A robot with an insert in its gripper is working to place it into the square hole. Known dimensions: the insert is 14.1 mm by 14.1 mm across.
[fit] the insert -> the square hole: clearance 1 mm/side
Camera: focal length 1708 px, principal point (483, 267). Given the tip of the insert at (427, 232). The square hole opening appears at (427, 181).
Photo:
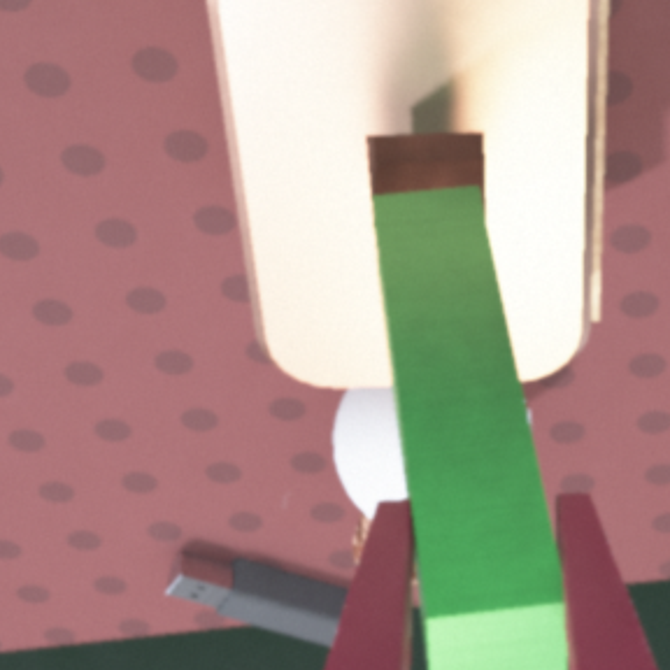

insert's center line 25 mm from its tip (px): (449, 362)
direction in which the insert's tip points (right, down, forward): [-0.13, -0.64, 0.75]
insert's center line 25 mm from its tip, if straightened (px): (427, 363)
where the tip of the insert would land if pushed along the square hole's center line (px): (427, 180)

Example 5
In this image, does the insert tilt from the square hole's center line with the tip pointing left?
yes

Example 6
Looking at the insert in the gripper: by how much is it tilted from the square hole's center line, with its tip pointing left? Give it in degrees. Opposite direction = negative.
6

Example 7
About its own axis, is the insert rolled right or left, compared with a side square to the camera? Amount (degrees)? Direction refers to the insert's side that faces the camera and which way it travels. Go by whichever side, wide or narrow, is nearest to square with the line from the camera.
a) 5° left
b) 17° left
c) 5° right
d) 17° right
c

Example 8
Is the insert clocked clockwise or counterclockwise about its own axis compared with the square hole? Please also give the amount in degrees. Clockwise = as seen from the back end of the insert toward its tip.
0°

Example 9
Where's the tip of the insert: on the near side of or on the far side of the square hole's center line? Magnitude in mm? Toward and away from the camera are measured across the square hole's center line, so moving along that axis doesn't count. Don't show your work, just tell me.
0.0 mm

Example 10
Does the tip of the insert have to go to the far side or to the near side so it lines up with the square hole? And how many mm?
0.0 mm
